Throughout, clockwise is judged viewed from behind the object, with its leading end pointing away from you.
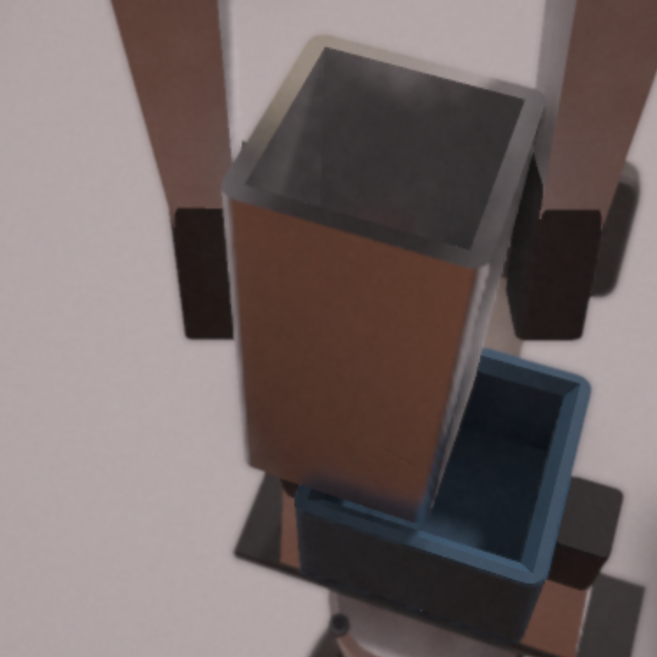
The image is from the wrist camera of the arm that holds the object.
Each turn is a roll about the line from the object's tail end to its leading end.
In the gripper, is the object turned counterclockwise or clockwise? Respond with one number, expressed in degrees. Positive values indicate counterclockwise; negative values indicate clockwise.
-19

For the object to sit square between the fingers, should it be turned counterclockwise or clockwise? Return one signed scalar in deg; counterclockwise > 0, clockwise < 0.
19
